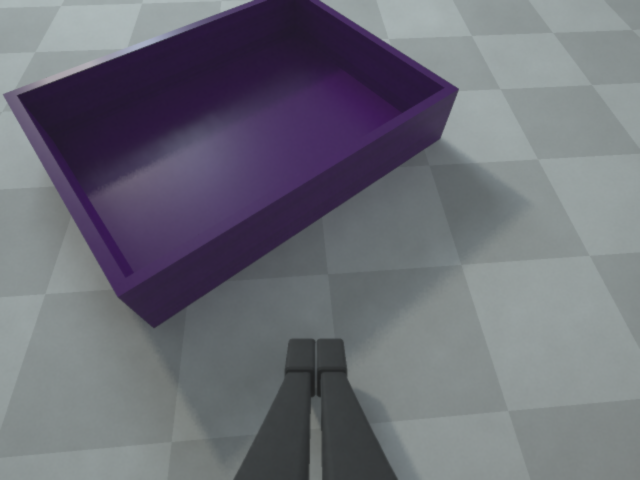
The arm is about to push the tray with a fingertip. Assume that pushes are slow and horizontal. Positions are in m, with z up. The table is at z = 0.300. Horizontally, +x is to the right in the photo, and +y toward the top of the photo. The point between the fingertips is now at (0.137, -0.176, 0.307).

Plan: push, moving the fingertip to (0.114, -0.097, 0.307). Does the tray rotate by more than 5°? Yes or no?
No

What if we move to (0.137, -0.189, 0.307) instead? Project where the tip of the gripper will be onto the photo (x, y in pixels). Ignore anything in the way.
(315, 397)
